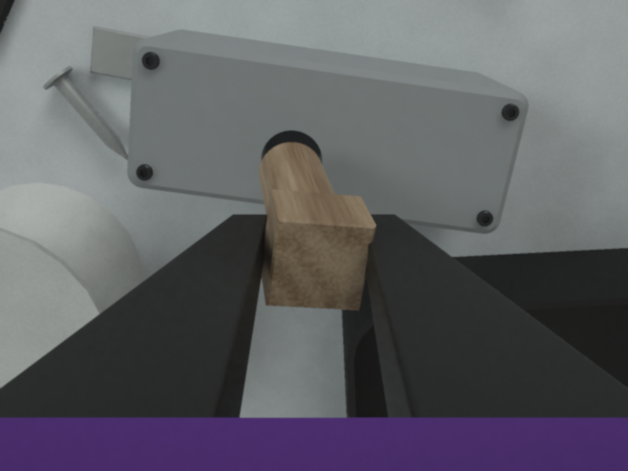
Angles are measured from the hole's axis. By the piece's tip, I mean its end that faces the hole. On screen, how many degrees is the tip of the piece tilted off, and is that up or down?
6°, up

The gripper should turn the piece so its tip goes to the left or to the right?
So the tip goes to the right.
